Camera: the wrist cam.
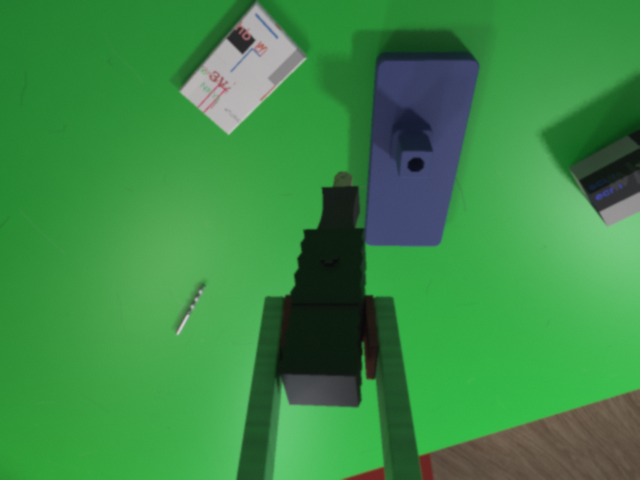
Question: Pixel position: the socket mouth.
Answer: (415, 164)

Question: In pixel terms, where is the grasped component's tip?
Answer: (343, 178)

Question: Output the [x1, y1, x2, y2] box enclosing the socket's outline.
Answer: [407, 157, 424, 172]

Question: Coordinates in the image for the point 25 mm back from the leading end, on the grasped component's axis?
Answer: (338, 226)

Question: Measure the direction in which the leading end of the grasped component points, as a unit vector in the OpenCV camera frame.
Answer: [0.10, -0.65, 0.75]

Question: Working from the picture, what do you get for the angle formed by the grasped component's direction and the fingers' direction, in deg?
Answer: 5.1

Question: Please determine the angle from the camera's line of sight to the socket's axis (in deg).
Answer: 31.6

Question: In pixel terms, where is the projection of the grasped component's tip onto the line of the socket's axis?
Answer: (425, 201)

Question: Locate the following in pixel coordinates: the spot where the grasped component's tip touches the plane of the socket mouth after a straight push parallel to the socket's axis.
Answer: (343, 143)

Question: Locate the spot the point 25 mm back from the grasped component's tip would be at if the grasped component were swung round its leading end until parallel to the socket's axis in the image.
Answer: (343, 225)

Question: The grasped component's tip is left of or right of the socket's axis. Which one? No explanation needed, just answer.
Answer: left

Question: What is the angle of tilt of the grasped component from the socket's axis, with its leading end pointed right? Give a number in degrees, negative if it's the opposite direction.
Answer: 3.6

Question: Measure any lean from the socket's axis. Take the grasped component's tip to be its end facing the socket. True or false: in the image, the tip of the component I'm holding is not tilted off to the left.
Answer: True

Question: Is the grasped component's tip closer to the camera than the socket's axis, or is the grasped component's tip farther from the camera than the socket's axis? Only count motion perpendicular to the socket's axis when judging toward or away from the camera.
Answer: closer

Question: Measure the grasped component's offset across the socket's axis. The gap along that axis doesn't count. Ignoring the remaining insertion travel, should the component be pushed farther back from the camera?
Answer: Yes.
